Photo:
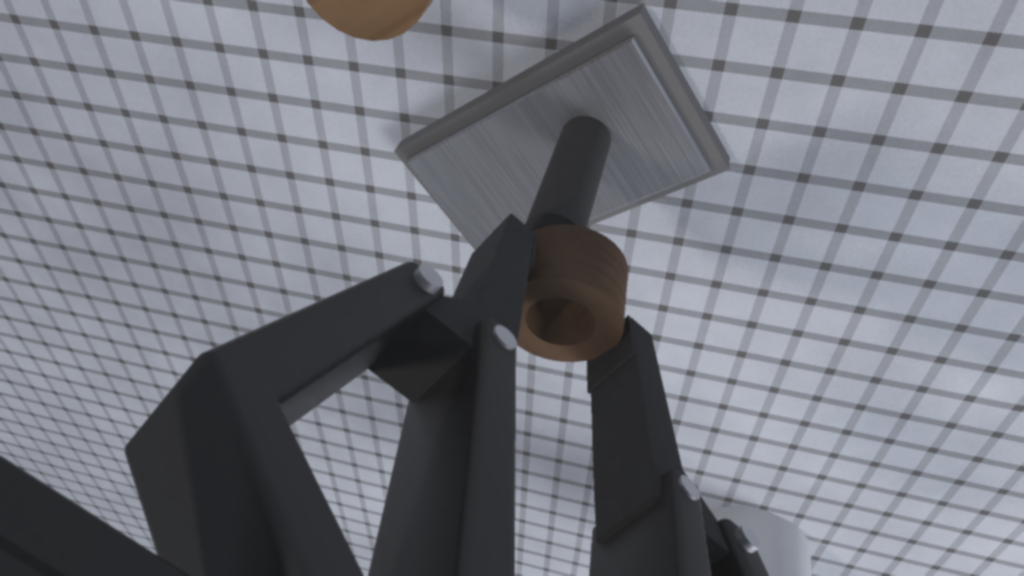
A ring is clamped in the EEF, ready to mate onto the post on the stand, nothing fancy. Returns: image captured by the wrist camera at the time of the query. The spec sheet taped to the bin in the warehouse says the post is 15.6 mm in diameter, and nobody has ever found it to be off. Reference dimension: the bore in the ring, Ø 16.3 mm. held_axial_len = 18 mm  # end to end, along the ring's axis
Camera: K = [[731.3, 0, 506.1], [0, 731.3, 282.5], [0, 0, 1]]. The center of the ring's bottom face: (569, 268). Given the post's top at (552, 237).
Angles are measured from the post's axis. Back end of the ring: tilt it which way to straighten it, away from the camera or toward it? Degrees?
Toward the camera, 2°
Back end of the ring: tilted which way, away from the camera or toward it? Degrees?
Away from the camera, 2°
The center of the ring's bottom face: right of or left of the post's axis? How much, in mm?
6.4 mm right
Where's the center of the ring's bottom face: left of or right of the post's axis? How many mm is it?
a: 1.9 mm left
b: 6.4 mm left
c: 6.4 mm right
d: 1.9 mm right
c
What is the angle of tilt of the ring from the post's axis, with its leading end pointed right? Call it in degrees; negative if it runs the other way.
-5
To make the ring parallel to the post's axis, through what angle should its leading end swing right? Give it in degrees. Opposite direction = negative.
+5
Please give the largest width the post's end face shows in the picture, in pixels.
61
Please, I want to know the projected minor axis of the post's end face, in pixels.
47
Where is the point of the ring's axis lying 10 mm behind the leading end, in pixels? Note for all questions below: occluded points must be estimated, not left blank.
(564, 297)
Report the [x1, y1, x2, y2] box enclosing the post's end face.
[522, 212, 582, 261]
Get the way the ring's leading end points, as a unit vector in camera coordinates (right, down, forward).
[0.17, -0.71, 0.69]
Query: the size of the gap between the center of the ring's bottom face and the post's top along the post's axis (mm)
9.9
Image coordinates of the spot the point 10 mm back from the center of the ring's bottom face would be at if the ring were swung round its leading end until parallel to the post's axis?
(561, 295)
